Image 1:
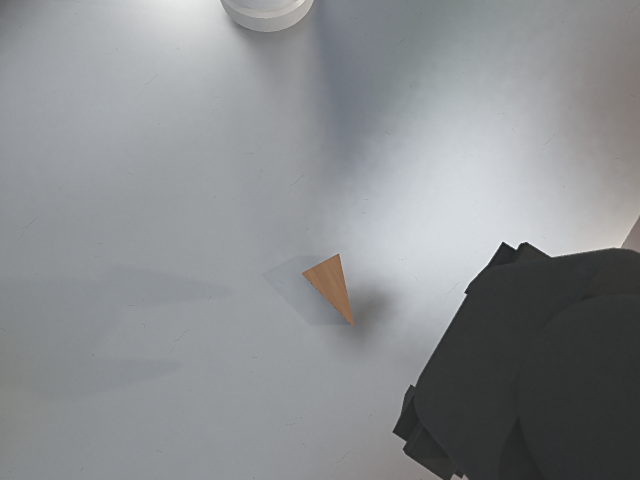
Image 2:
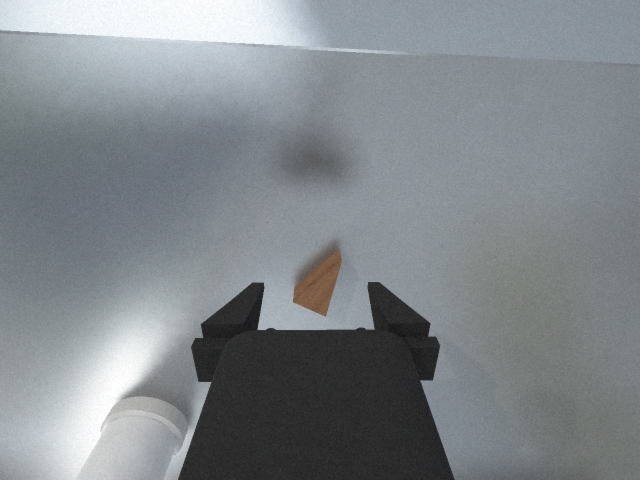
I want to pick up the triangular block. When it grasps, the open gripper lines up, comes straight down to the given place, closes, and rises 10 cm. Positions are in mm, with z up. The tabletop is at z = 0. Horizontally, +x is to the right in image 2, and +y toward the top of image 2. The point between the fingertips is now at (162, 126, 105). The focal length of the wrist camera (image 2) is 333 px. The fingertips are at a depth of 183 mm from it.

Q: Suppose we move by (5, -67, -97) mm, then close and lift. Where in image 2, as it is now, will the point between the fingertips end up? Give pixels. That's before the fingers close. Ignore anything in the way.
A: (321, 286)

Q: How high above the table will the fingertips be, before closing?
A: 8 mm

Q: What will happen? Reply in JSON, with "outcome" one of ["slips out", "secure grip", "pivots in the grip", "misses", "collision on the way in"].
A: {"outcome": "secure grip"}
